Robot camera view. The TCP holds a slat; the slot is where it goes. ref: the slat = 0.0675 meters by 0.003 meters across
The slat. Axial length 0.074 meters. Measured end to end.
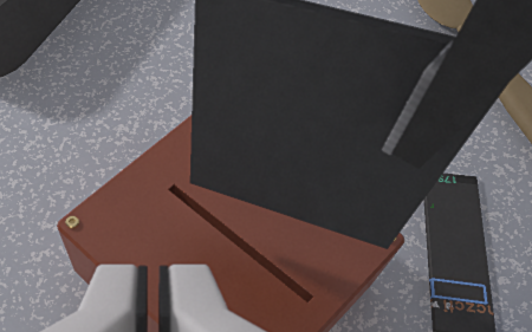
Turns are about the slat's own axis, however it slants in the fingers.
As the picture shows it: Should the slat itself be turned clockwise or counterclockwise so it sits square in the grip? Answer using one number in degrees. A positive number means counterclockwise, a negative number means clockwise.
-18
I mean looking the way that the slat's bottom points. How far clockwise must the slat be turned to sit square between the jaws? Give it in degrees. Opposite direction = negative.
18
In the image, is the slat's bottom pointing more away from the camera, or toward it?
Away
